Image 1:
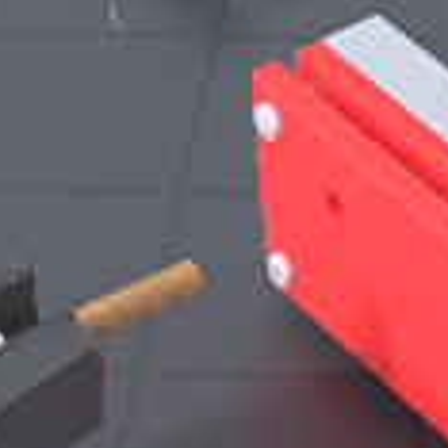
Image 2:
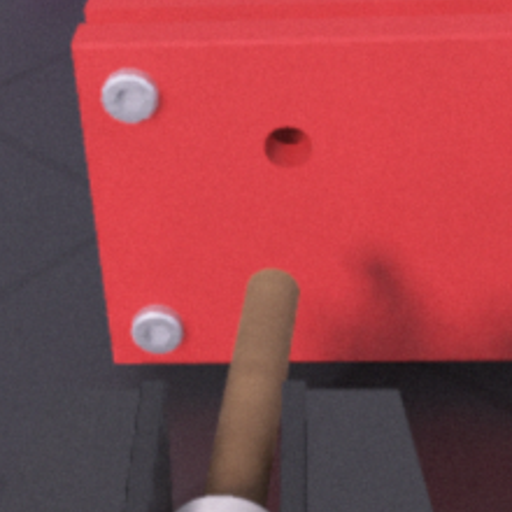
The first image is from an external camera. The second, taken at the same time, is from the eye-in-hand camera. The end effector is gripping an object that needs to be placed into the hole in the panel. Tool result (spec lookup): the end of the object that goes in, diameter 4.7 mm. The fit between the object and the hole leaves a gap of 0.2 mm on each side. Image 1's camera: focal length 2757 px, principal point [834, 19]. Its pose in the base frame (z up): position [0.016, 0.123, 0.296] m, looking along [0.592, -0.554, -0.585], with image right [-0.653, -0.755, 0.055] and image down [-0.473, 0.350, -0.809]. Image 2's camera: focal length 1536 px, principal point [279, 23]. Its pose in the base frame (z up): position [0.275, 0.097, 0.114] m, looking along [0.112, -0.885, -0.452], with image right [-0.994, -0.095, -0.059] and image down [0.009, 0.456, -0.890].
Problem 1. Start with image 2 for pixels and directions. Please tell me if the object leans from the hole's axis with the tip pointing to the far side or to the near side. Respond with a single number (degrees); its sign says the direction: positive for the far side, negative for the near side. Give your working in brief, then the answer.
If it were straight, the object would be seen about 37° from end-on
It's seen about 38° from end-on
Its rear end leans 38 - 37 = 1° to the far side, so its tip points to the near side
Final answer: -1
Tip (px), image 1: [195, 275]
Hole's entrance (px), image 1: [335, 207]
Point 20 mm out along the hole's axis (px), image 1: [219, 263]
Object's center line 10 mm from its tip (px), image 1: [131, 303]
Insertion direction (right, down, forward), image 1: [0.73, -0.37, 0.58]
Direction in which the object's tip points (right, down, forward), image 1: [0.77, -0.35, 0.54]
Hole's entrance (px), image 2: [288, 147]
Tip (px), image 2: [273, 290]
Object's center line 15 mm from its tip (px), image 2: [252, 405]
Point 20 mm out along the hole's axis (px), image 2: [276, 263]
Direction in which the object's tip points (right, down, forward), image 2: [0.11, -0.46, 0.88]
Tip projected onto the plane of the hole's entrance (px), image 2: [287, 147]
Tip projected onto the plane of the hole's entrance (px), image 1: [335, 206]
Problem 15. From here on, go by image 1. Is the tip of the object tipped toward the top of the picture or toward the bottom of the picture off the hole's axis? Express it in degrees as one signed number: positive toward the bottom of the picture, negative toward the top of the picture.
2
